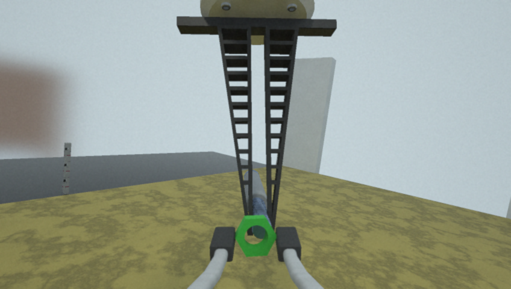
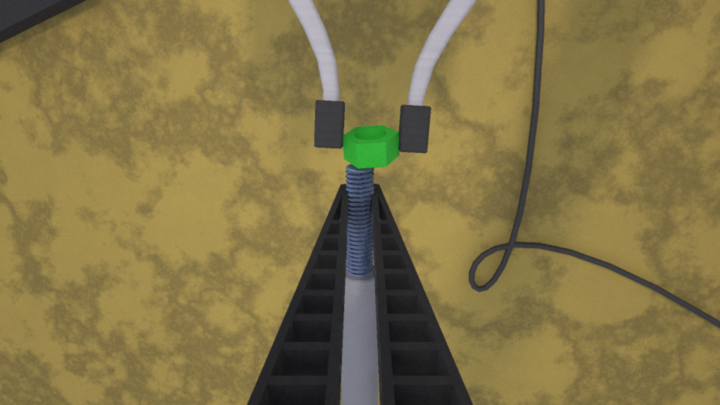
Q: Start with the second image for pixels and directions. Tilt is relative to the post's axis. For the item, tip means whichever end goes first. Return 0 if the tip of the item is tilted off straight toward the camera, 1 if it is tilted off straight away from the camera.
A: 1
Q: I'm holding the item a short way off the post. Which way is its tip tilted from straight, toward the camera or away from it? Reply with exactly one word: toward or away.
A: away
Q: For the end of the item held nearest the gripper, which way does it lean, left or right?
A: left
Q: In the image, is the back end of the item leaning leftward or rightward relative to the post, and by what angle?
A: Leftward, 4°
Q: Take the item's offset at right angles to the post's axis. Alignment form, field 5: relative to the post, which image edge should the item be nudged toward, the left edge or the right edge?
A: Left edge
